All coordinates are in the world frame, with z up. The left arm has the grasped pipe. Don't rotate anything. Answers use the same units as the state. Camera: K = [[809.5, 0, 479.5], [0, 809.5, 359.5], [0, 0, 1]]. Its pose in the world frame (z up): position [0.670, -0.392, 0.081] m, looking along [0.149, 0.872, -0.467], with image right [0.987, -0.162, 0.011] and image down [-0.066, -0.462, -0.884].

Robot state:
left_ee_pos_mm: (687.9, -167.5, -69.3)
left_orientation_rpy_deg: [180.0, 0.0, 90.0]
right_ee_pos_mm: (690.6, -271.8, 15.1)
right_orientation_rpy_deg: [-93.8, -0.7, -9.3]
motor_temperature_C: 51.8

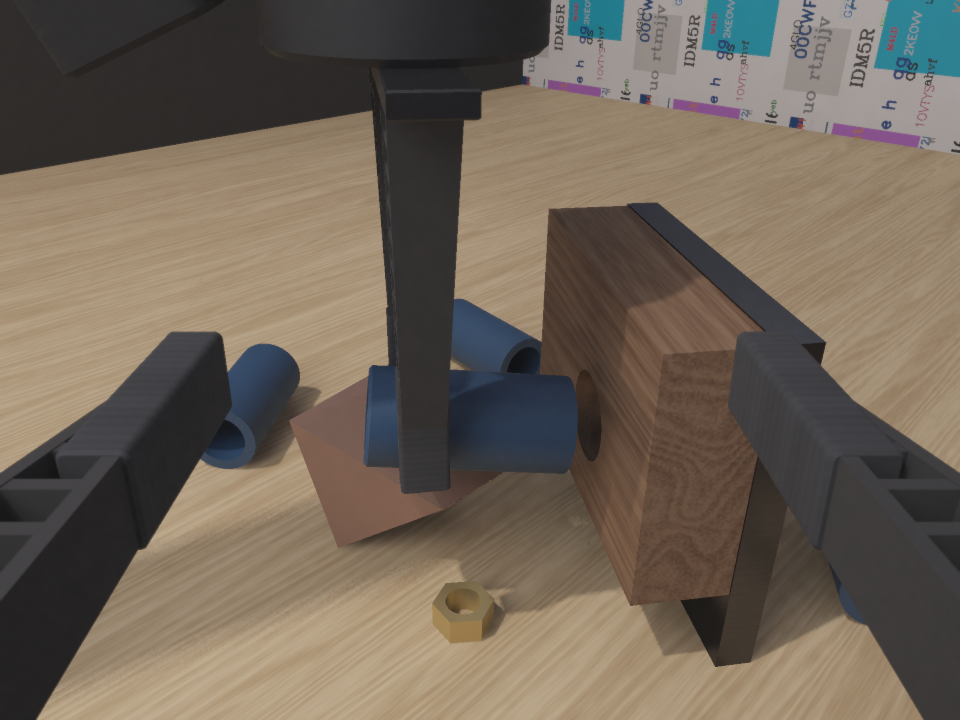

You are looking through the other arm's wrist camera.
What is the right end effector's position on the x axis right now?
690.6 mm

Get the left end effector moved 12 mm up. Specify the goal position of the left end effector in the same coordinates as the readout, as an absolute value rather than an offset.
(687.9, -167.5, -57.3)
